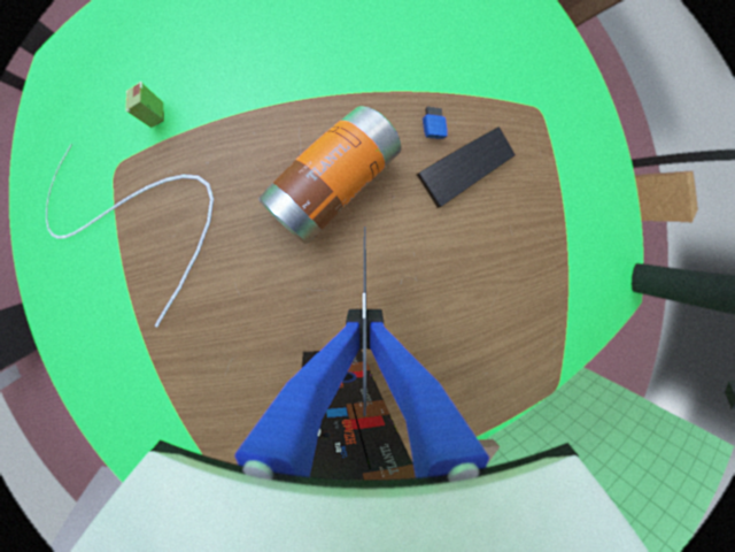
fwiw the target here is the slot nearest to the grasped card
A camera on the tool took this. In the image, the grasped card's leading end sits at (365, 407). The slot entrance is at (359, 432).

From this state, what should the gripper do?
Swing the grasped card's back end 29 deg to the near side, pivoting on its tip. Twist it 11 deg counterclockwise, as seen from its back end. Move the grasped card 3 mm left and 2 mm to the near side. Then slide it straight in.

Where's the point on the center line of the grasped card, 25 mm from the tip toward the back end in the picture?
(365, 359)

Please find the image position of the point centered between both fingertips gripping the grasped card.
(365, 322)

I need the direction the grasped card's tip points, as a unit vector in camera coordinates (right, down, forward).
[0.00, 0.93, -0.36]

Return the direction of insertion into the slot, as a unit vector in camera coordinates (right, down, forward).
[0.01, 0.99, 0.14]

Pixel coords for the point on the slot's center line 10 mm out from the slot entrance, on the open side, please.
(359, 418)

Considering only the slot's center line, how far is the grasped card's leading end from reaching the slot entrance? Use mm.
16 mm

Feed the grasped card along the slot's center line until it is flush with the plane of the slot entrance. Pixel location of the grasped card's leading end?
(365, 429)

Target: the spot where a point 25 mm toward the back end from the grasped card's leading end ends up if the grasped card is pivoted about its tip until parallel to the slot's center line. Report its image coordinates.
(364, 364)

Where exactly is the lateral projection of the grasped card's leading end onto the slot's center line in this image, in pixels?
(359, 409)

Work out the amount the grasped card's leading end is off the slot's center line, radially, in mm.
4
